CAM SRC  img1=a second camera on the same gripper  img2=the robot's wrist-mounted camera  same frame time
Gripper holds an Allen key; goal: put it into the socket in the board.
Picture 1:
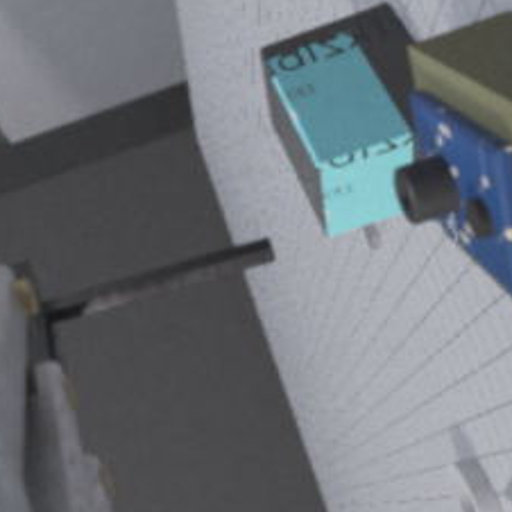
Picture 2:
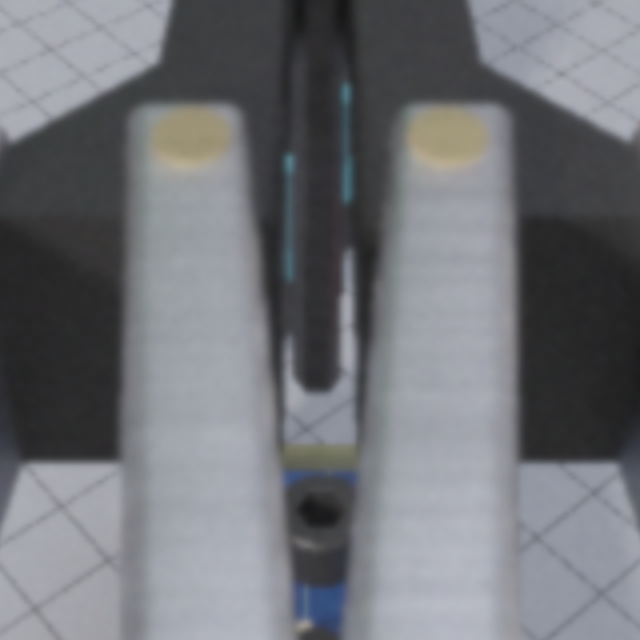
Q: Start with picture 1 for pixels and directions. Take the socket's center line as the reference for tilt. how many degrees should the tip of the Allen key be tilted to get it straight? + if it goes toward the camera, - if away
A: -3.5°

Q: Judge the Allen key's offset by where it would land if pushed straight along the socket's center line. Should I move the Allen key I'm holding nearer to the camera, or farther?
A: I should move it farther.

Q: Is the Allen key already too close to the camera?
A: Yes

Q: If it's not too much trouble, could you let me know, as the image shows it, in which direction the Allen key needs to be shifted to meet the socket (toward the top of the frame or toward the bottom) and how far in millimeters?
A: Toward the top of the frame, 1.5 mm

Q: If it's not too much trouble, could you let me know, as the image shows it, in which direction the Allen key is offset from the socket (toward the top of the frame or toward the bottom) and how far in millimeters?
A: Toward the bottom of the frame, 1.5 mm

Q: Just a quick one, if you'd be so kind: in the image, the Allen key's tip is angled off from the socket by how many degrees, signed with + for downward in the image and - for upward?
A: +1.9°

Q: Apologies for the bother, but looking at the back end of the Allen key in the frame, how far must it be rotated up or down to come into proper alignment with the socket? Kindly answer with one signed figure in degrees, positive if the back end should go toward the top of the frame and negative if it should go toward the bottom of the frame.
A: -1.9°

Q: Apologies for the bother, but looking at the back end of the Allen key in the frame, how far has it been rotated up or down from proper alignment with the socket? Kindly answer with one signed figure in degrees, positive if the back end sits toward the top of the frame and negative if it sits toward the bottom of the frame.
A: +1.9°
